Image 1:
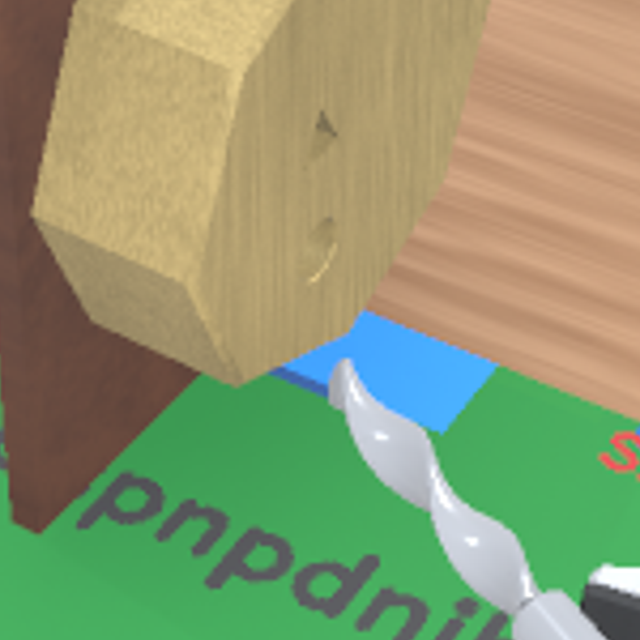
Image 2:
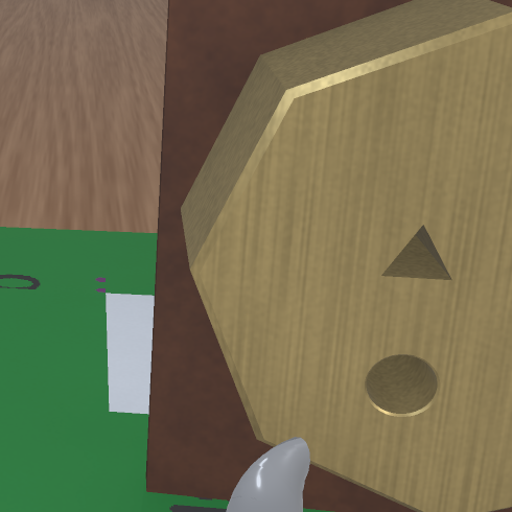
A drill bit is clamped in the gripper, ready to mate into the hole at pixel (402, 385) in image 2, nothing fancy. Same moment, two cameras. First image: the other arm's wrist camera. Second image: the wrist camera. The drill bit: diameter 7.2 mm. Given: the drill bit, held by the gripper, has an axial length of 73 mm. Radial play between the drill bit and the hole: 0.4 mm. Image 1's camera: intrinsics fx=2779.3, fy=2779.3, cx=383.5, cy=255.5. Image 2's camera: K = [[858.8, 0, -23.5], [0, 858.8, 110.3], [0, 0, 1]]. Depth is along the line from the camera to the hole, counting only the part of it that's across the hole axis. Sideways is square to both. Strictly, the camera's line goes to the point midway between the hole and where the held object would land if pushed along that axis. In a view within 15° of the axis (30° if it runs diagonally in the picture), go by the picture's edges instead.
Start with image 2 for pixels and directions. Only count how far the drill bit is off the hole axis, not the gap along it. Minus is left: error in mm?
-14.6 mm
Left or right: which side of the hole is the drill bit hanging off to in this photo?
left
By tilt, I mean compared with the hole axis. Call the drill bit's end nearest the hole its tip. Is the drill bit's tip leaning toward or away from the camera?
It's leaning away from the camera.
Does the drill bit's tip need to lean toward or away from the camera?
It needs to lean toward the camera.
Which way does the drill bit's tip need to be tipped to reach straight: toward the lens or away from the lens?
Toward the lens, by 12.0°.
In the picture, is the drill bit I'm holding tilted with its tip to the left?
No
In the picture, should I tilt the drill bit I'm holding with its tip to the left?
Yes
